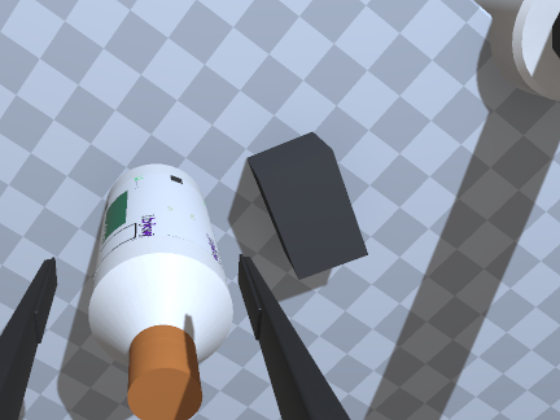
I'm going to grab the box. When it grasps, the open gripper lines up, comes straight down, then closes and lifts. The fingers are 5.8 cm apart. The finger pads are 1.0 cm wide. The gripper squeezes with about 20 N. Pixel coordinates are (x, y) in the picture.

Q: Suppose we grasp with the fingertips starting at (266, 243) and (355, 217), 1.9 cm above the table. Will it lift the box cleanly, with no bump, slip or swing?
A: Yes.
